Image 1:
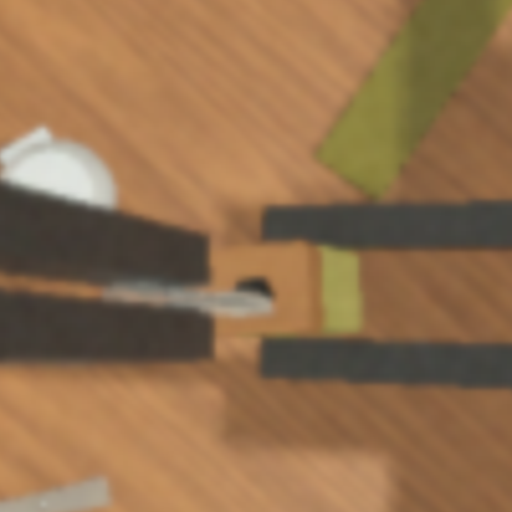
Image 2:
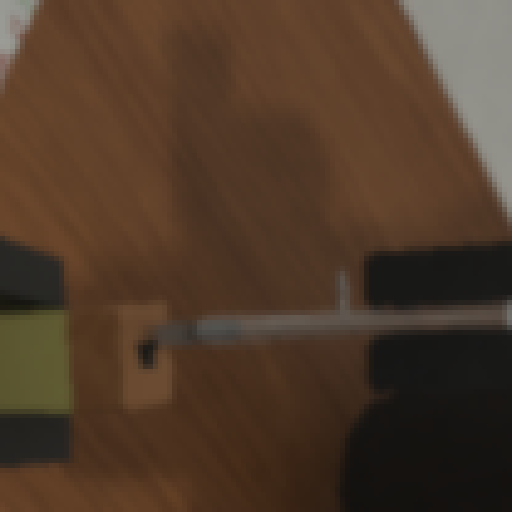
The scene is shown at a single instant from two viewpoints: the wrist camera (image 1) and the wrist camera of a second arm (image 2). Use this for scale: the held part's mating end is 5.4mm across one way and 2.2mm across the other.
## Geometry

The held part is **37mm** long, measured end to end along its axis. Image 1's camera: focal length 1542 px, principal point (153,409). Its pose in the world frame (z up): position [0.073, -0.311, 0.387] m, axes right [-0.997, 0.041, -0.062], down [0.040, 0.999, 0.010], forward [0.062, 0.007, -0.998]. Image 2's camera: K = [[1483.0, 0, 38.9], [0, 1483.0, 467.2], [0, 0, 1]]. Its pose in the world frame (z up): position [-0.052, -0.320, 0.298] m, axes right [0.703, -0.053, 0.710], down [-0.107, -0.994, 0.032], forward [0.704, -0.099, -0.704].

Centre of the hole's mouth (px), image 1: (252,289)
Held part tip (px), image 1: (255,305)
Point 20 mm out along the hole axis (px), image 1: (195,283)
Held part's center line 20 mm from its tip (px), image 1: (195,301)
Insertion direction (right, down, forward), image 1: [0.39, -0.03, 0.92]
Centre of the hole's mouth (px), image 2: (147,355)
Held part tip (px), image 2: (161,334)
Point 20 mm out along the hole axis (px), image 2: (325,345)
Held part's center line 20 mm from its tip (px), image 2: (344,324)
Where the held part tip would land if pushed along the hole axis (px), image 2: (142,335)
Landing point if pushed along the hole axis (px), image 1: (261,306)
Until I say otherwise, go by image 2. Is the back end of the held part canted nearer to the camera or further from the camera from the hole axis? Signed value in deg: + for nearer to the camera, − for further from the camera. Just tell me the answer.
-1
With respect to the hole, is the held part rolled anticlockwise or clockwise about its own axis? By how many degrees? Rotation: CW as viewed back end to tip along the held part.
Hard to tell from this view: probably between 28° clockwise and 2° anticlockwise. I'd look again from closer, or from another side.
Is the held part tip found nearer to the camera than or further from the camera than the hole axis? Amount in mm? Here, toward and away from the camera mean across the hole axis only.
Nearer, 1.1 mm
